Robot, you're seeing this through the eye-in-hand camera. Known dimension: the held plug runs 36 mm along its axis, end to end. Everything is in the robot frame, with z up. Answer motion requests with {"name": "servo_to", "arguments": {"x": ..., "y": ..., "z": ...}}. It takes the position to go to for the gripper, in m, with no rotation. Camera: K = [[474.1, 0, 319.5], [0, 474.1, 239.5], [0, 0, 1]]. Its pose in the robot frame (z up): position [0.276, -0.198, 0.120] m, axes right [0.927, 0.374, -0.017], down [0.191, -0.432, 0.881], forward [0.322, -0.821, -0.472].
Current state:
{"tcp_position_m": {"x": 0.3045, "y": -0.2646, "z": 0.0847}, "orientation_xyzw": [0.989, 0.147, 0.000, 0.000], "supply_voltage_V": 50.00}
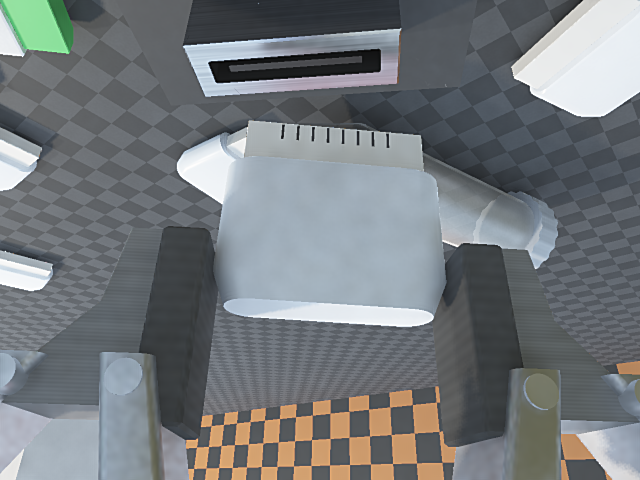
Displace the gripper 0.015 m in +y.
{"name": "servo_to", "arguments": {"x": 0.3045, "y": -0.2496, "z": 0.0847}}
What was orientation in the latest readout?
[0.989, 0.147, 0.000, 0.000]
